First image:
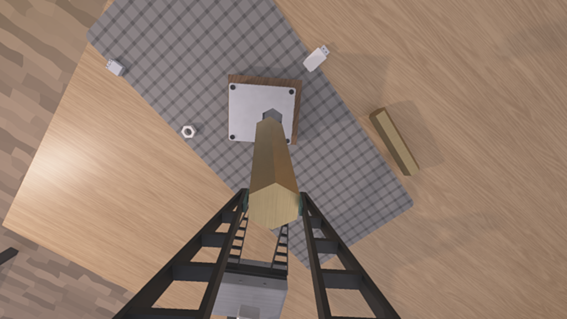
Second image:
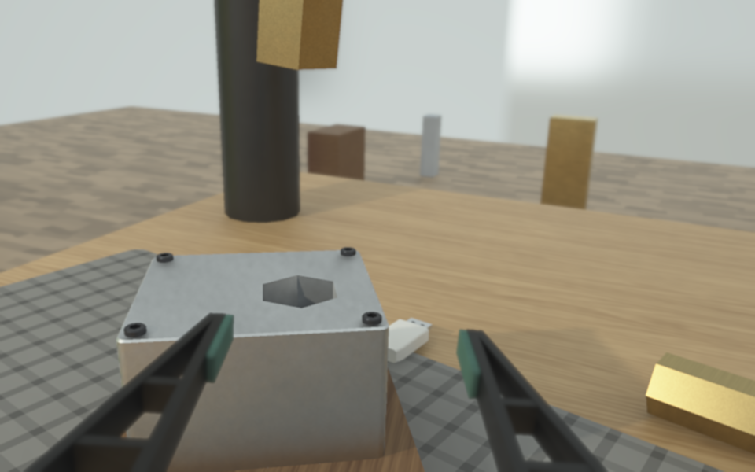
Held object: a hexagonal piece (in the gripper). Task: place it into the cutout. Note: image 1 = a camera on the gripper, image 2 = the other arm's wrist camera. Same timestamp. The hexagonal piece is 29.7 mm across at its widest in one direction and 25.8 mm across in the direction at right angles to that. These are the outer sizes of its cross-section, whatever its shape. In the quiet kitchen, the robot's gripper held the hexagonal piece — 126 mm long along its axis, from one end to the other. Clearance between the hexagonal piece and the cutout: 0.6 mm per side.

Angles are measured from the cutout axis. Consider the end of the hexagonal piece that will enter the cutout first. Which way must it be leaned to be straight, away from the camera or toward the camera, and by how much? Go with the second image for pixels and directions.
Toward the camera, 7°

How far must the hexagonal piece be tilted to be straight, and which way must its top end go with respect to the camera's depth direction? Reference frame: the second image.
7 degrees, top end away from the camera

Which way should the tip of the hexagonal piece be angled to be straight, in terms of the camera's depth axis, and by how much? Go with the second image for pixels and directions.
Toward the camera, 7°

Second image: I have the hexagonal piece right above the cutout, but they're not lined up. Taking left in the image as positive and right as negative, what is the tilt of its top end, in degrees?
-5°

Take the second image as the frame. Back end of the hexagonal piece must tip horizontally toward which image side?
Left
